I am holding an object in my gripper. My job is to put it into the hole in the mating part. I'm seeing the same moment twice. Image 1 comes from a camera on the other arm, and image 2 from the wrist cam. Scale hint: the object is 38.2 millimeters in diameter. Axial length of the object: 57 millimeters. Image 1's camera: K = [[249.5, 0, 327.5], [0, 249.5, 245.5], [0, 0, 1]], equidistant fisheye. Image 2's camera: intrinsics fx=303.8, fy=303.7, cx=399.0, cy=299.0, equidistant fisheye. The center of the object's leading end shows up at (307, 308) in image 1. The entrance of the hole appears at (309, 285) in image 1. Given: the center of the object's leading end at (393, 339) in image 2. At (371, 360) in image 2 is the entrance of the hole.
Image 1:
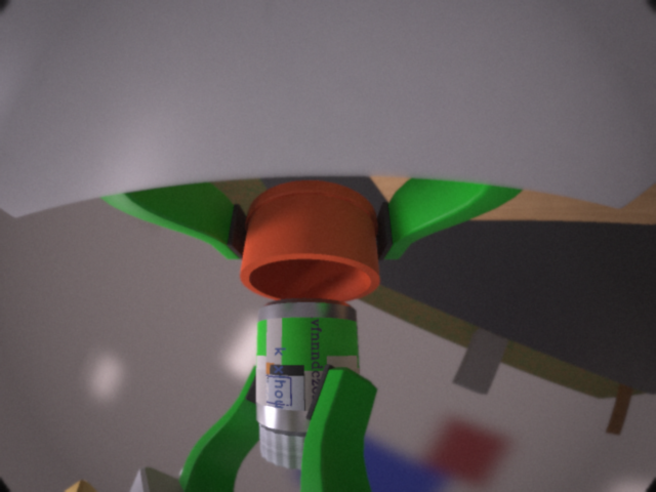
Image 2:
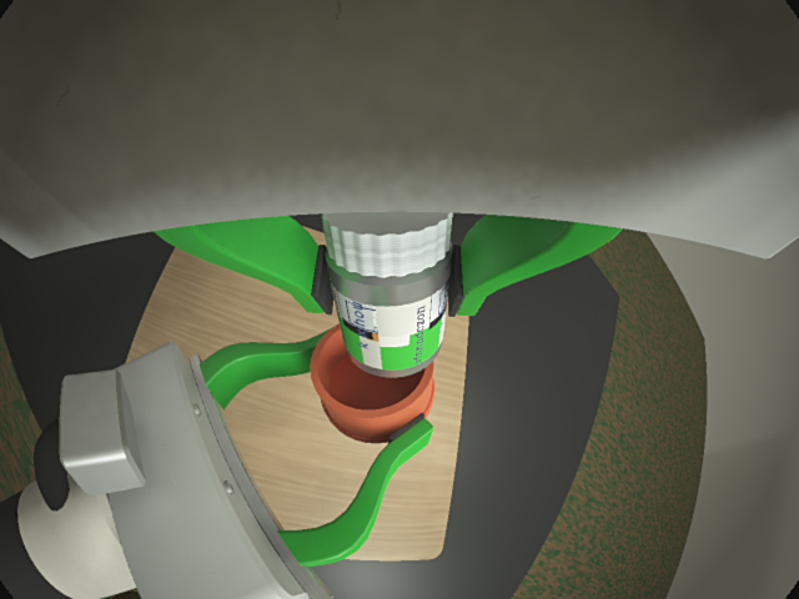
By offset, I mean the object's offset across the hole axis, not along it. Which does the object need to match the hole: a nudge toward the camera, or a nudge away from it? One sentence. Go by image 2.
It needs a nudge toward the camera.
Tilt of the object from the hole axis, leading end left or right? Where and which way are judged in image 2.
Left
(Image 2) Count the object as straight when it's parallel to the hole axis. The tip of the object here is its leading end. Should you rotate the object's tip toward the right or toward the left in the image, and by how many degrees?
Toward the right, 2°
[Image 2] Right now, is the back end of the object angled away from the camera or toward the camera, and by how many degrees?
Away from the camera, 3 degrees
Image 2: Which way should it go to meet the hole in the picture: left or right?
Left
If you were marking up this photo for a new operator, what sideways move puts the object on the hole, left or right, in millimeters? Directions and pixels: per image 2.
Left, 9.8 mm
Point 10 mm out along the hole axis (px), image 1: (308, 312)
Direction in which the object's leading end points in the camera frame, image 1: [-0.03, -0.90, 0.45]
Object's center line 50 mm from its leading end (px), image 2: (387, 225)
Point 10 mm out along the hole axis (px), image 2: (367, 345)
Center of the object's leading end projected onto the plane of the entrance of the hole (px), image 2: (393, 348)
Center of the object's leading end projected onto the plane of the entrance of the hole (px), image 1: (307, 294)
